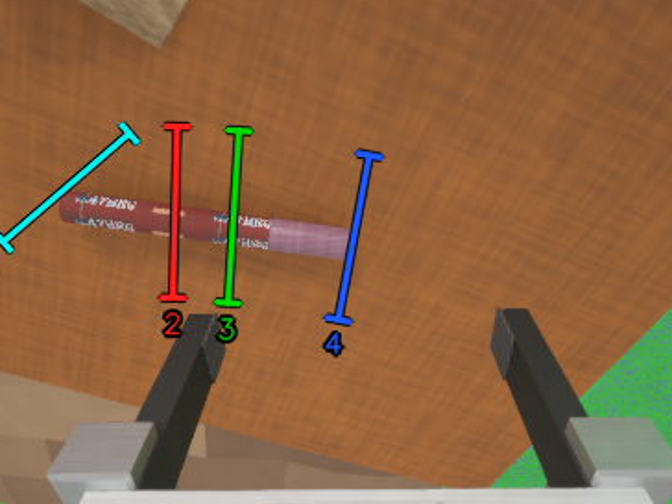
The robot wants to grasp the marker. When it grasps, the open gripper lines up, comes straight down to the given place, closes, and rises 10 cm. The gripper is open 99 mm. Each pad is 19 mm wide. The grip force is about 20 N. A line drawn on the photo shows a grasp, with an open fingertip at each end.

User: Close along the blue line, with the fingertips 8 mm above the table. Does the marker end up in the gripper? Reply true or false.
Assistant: true
